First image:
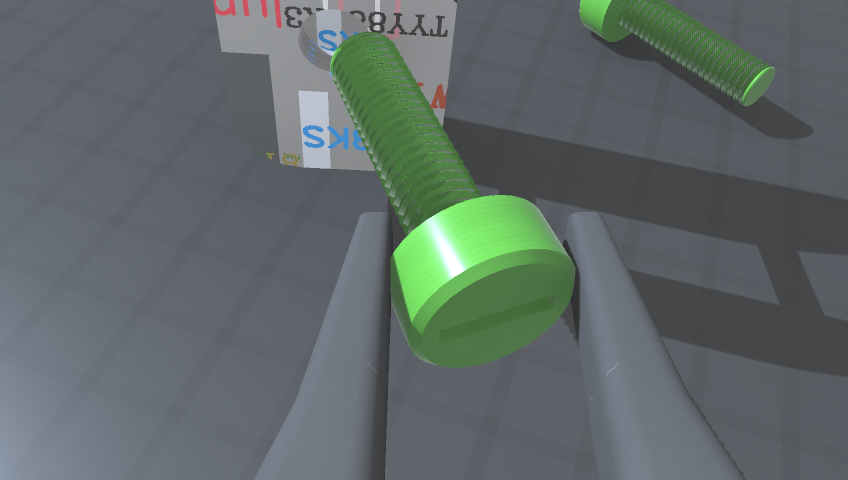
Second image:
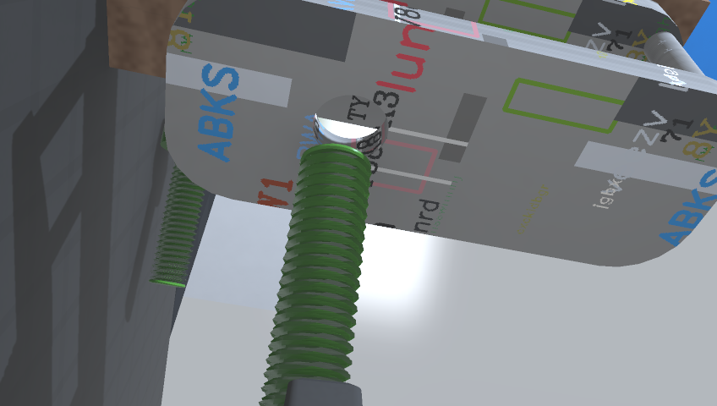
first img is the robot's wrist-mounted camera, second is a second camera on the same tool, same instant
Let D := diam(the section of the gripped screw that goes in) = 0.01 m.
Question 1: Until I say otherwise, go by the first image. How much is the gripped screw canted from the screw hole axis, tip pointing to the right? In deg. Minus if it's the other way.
-21
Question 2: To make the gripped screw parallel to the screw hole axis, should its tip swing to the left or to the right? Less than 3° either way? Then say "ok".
Right
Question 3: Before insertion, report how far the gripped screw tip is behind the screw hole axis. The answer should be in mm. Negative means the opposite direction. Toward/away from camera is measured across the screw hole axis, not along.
0.6
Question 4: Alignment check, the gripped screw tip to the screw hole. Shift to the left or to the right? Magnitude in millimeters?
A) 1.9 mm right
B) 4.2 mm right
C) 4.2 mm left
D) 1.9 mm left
C
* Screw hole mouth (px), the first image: [334, 41]
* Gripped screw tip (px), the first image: [363, 60]
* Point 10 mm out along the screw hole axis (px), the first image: [328, 85]
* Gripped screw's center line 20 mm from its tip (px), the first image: [412, 154]
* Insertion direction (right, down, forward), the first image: [0.00, -0.76, 0.65]
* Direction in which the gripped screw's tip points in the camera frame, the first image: [-0.35, -0.73, 0.59]
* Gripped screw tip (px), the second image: [336, 162]
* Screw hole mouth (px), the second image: [350, 128]
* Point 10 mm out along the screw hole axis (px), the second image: [348, 174]
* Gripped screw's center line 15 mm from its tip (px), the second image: [322, 264]
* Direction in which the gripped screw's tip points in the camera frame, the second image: [0.10, -0.88, 0.47]
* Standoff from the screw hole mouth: 2.6 mm
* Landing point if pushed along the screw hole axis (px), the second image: [337, 151]
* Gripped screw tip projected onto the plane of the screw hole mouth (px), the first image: [364, 49]
